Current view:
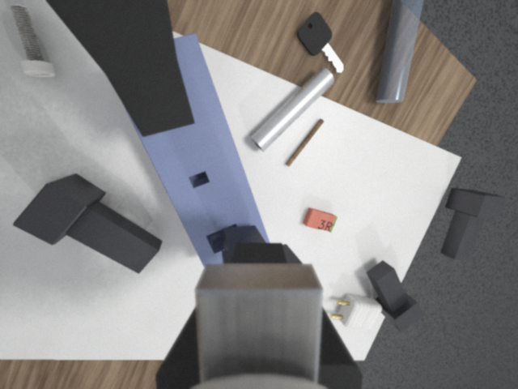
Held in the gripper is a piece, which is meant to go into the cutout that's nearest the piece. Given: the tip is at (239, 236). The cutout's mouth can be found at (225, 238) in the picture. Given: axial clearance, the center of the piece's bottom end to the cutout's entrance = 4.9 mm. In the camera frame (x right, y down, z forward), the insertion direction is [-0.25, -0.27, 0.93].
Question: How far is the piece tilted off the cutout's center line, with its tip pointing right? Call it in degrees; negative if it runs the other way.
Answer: 0

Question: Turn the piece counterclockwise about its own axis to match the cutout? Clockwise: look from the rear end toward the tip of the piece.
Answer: yes

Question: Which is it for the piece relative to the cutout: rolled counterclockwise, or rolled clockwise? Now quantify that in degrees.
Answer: clockwise, 20°

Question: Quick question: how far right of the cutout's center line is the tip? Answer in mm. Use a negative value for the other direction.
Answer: 11.2

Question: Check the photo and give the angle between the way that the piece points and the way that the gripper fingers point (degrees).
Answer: 13°

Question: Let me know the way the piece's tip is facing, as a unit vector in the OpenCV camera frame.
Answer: [-0.23, -0.20, 0.95]

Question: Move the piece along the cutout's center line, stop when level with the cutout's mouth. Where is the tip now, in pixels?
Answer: (238, 234)

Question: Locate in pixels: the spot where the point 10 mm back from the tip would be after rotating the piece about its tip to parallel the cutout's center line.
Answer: (241, 242)
